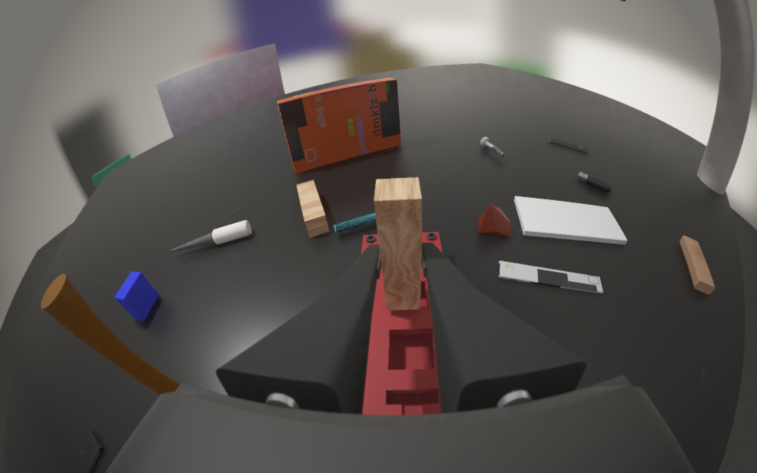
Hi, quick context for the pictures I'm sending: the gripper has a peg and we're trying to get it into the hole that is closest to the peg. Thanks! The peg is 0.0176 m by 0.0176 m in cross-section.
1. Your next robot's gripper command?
Swing the peg's top 3 degrees toward the viewer, pivoting on its lower end. Move the peg 4 mm to the right and 4 mm away from the viewer. Then guide it straight in.

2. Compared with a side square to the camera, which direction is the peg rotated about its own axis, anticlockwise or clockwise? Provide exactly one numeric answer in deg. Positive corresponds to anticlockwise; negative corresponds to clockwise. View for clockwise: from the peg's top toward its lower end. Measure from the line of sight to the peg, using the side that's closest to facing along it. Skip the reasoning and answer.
-1
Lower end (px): [402, 296]
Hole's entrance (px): [409, 294]
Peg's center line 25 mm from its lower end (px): [401, 264]
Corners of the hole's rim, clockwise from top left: [392, 281], [425, 280], [427, 307], [392, 309]
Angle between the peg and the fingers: 71 degrees
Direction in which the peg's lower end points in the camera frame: [0.09, 0.78, 0.61]
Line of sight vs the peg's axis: 39 degrees
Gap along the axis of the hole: 3 mm
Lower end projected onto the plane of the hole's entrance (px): [403, 300]
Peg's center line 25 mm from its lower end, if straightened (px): [401, 266]
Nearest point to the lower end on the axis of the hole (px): [409, 291]
